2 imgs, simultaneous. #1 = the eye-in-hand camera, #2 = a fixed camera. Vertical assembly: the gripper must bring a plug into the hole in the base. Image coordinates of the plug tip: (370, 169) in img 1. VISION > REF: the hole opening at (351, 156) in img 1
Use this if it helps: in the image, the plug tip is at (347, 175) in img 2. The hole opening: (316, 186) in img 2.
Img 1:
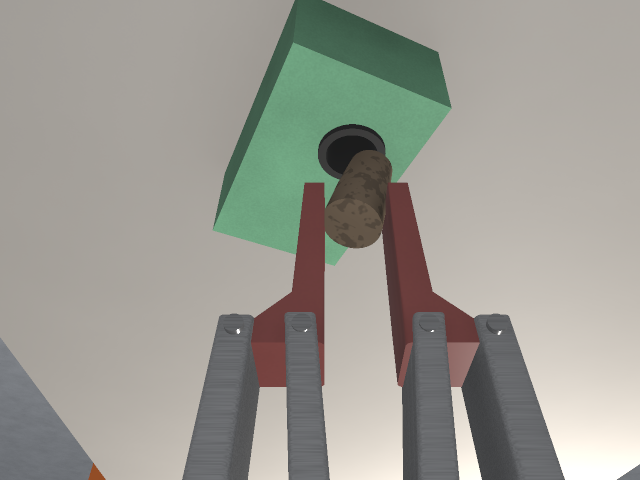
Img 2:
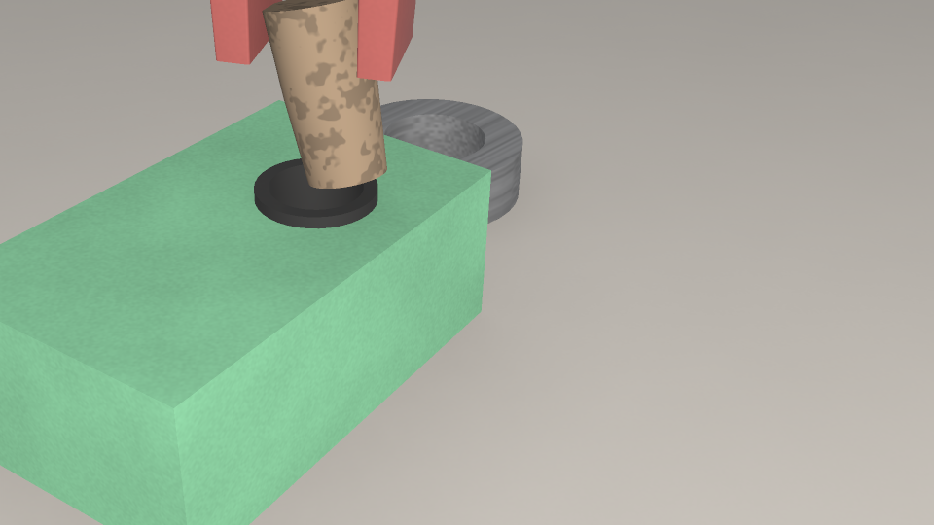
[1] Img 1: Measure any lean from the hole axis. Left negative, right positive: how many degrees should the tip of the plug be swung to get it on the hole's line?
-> -12°
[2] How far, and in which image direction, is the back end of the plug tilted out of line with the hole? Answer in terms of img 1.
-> 12° to the left
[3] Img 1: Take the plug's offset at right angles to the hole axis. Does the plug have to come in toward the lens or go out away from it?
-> in
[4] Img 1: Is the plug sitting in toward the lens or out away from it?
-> out
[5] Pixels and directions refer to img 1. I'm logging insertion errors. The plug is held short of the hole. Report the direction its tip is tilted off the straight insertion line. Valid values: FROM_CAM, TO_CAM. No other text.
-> FROM_CAM
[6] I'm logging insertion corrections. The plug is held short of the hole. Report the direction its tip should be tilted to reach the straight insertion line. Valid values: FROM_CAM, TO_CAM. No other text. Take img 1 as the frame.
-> TO_CAM
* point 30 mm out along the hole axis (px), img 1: (353, 220)
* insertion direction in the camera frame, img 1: [0.02, -0.74, 0.67]
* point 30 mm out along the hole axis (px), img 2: (313, 32)
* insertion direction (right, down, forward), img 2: [-0.05, 0.84, 0.54]
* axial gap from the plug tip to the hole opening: 4.1 mm
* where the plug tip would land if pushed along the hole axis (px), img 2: (347, 195)
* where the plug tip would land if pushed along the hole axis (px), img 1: (370, 161)
